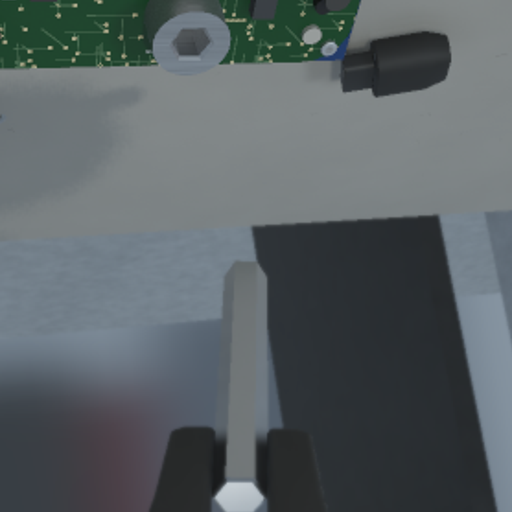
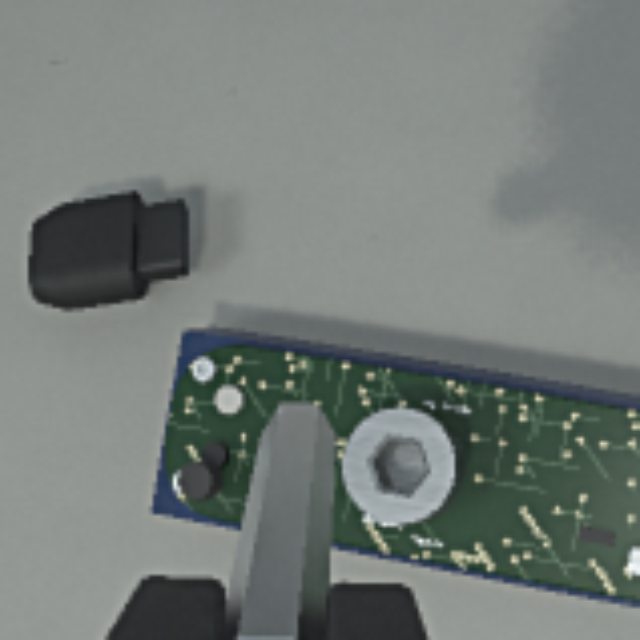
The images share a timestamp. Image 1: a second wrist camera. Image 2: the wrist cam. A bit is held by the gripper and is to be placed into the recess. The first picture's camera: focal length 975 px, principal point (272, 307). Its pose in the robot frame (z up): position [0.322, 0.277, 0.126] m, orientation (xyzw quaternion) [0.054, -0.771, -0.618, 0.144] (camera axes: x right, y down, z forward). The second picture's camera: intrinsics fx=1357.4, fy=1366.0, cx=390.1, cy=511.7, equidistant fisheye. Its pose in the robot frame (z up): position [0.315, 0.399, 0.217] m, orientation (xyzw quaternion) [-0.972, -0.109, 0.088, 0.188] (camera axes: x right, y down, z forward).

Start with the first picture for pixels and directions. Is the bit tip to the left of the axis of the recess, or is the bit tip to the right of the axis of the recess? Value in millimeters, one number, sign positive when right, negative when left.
-3.0
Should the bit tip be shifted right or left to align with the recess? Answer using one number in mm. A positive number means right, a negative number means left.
+3.0
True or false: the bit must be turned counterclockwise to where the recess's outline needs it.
False
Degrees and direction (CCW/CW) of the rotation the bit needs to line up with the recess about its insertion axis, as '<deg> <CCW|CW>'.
6 CW
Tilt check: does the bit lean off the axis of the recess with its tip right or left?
Right
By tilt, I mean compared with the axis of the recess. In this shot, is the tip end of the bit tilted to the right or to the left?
It's tilted to the right.
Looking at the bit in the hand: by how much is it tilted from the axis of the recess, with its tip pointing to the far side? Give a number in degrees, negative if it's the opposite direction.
+23
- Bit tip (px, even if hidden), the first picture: (245, 275)
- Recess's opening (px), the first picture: (191, 44)
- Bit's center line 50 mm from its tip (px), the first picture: (240, 450)
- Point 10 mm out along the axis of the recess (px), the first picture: (200, 73)
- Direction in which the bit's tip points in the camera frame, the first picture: [-0.01, -0.57, 0.82]
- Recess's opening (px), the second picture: (398, 465)
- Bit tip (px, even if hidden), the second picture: (299, 433)
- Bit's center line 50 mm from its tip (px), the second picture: (274, 625)
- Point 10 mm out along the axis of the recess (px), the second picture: (384, 463)
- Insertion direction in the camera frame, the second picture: [0.21, 0.00, 0.98]
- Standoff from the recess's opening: 67.4 mm
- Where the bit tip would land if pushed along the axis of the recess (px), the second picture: (415, 458)
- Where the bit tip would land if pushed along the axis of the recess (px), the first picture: (180, 50)
